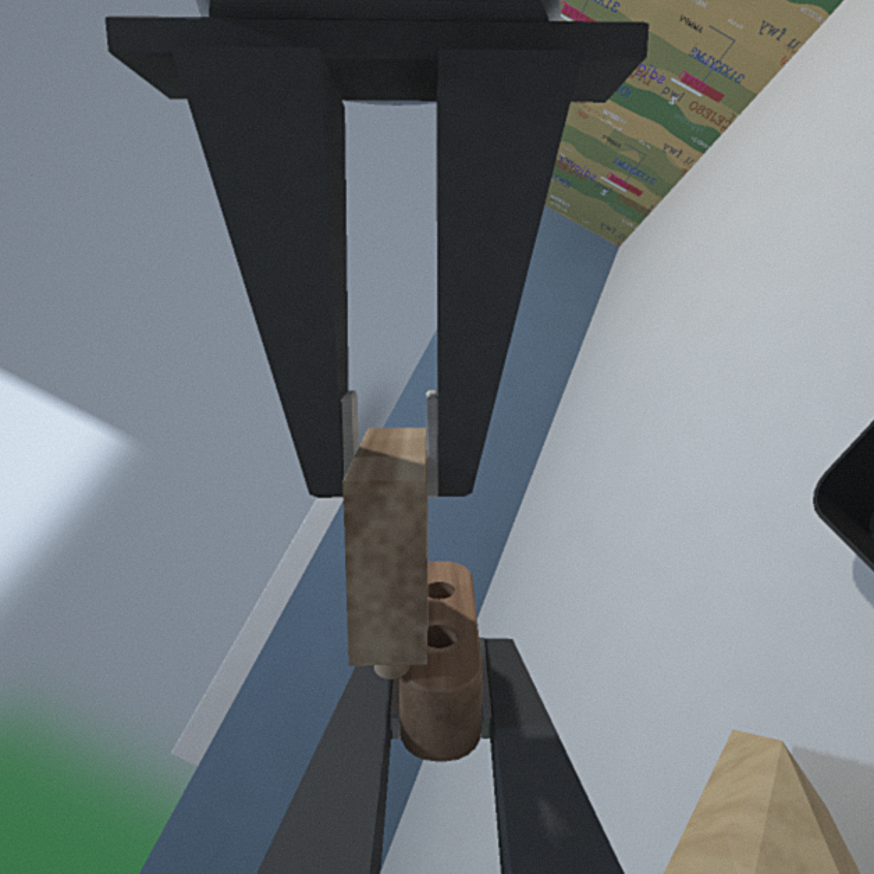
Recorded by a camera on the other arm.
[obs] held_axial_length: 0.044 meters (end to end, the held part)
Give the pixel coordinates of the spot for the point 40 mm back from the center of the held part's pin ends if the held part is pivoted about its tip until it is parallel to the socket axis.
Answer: [392, 465]

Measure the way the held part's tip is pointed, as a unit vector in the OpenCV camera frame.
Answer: [0.00, 0.99, 0.16]

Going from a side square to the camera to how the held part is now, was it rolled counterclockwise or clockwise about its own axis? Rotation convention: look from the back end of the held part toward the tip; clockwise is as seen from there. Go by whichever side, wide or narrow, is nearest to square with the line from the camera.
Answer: Clockwise

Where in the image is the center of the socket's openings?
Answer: [439, 611]

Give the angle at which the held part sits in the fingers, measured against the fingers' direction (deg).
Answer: 0.4°

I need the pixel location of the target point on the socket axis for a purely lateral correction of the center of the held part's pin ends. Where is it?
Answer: [439, 610]

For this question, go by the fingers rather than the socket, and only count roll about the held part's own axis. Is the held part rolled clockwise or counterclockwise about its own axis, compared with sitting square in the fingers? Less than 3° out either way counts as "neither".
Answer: neither

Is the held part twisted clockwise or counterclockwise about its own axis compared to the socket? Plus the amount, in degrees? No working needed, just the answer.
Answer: Counterclockwise, 1.2°

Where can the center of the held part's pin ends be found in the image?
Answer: [395, 639]

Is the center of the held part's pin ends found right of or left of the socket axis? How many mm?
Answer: Left, 10.2 mm

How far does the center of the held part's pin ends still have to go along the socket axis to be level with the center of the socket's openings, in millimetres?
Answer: 0.2 mm

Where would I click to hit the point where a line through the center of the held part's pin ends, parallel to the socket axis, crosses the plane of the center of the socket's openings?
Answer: [395, 639]

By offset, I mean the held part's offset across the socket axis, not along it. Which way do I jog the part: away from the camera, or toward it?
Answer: away

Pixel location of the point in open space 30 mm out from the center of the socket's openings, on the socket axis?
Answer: [439, 493]
